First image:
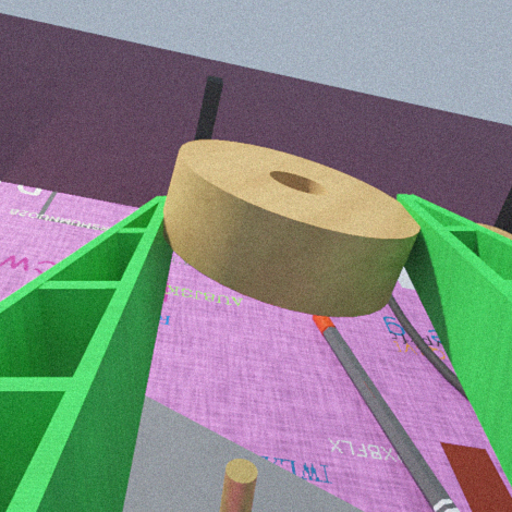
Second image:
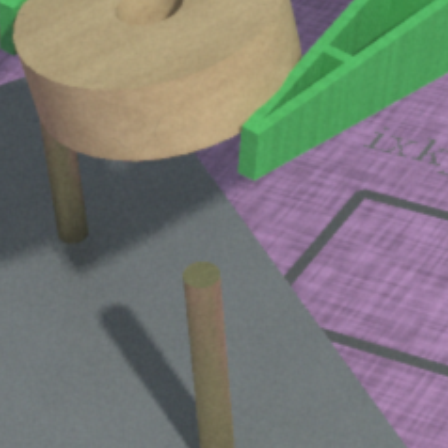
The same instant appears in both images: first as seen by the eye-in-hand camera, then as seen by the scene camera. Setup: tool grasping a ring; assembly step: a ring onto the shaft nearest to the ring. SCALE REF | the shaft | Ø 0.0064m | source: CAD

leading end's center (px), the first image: [274, 252]
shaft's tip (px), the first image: [241, 470]
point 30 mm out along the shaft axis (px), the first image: [261, 341]
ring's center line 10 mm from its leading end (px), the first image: [292, 200]
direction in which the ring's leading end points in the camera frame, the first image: [-0.27, 0.90, 0.33]
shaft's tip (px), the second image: [201, 274]
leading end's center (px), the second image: [169, 76]
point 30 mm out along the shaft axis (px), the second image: [189, 144]
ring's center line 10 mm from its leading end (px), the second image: [154, 23]
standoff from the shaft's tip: 46 mm
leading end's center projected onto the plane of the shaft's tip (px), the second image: [189, 285]
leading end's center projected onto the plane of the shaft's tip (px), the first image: [242, 459]

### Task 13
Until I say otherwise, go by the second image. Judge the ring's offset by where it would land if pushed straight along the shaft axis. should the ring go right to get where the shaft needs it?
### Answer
yes

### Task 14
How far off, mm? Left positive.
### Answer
2 mm

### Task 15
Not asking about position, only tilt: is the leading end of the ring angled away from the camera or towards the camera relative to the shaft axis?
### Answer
towards

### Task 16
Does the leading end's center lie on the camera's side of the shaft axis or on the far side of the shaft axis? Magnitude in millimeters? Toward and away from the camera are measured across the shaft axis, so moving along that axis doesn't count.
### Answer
camera's side, 2 mm

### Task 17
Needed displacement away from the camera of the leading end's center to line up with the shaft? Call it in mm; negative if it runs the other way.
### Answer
+2

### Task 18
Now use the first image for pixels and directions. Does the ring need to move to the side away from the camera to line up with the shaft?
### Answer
No

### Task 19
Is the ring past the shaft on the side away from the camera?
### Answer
Yes

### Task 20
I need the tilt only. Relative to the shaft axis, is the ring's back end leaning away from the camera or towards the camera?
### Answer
away

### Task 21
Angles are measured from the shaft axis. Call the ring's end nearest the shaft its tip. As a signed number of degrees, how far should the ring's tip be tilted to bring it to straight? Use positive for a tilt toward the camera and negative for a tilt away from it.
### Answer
-2°
